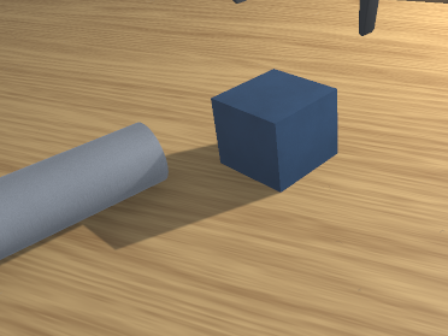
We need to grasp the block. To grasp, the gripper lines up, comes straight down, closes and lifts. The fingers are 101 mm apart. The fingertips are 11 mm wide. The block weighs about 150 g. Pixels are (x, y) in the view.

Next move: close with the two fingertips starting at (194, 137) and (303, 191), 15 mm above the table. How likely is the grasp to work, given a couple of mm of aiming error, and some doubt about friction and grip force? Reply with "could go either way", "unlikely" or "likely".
could go either way
